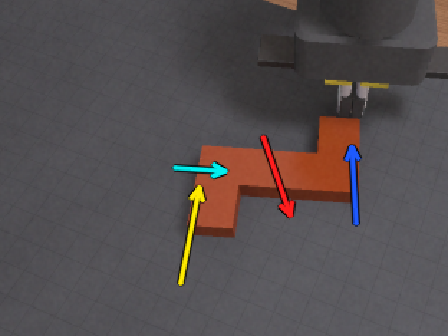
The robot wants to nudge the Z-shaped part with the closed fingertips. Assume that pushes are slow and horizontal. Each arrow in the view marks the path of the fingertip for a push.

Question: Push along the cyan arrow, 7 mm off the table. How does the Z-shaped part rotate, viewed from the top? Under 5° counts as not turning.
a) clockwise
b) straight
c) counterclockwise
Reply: b
